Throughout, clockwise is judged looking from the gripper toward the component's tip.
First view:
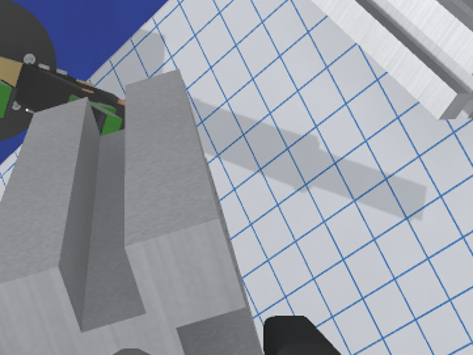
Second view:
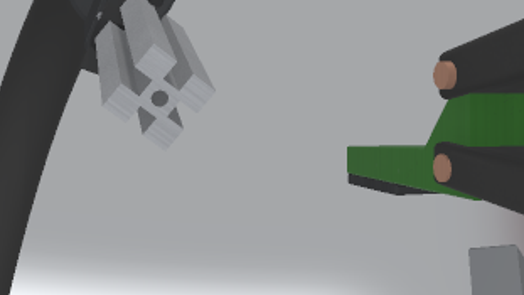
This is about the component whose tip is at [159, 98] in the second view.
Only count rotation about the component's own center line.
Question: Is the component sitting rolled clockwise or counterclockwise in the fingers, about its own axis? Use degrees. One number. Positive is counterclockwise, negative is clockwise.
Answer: 16.9

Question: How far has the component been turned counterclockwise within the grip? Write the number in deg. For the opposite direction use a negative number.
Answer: 16.9

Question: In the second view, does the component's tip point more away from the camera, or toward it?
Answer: toward
